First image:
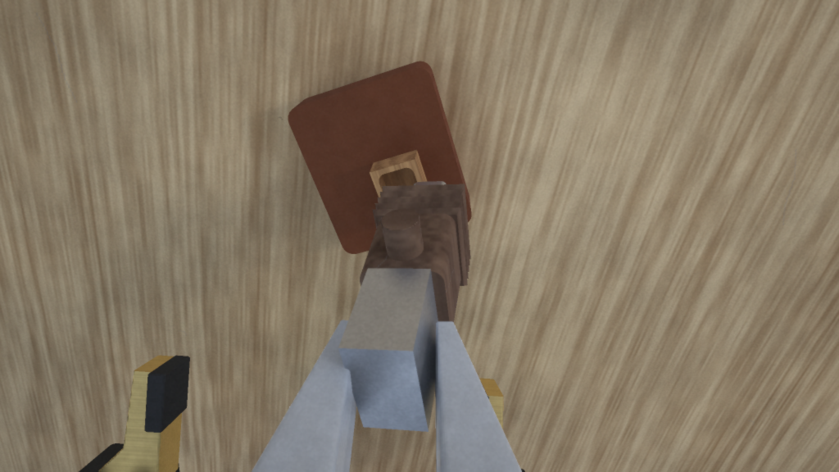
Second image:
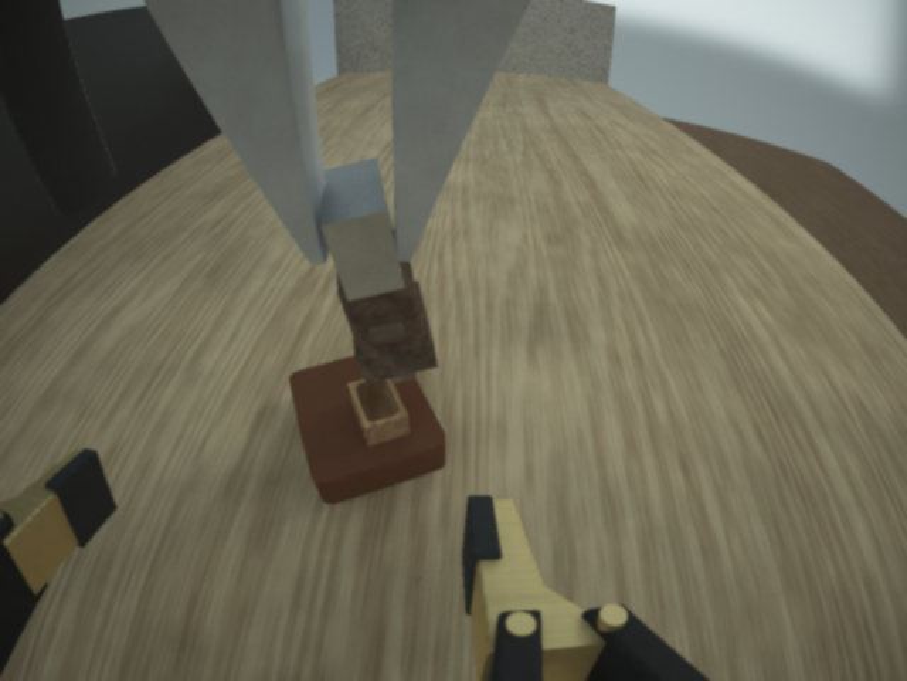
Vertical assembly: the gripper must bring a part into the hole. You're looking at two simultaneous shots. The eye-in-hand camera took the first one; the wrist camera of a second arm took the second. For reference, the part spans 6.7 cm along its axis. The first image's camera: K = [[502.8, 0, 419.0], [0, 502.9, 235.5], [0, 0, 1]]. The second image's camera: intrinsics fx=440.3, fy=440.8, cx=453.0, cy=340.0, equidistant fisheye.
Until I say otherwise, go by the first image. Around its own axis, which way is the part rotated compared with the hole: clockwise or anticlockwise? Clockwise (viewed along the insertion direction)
Clockwise
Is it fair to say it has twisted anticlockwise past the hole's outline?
No
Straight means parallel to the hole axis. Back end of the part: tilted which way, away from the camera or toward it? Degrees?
Away from the camera, 11°
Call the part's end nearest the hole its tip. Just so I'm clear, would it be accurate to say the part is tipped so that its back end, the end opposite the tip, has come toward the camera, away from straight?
No
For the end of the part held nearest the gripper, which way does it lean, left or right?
left
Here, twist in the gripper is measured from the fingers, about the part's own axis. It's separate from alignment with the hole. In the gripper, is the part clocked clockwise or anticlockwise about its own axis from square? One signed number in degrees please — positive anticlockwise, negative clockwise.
8
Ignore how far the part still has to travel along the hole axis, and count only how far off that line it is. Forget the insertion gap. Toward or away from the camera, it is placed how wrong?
Too much toward the camera
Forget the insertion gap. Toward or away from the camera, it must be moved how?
Away from the camera
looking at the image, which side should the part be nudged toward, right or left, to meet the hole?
left
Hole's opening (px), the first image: x=403, y=197
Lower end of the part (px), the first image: x=432, y=204
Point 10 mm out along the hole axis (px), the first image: x=400, y=209
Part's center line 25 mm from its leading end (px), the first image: x=419, y=256
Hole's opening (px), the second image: x=376, y=398
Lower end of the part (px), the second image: x=401, y=361
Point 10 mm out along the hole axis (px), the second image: x=373, y=378
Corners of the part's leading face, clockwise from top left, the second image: x=385, y=346, x=411, y=341, x=419, y=377, x=391, y=384
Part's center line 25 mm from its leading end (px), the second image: x=386, y=311
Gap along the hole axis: 14 mm
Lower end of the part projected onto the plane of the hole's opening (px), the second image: x=404, y=390
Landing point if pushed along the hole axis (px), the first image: x=433, y=187
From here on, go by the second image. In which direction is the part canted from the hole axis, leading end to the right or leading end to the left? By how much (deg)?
Right, 8 degrees
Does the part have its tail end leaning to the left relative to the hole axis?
Yes
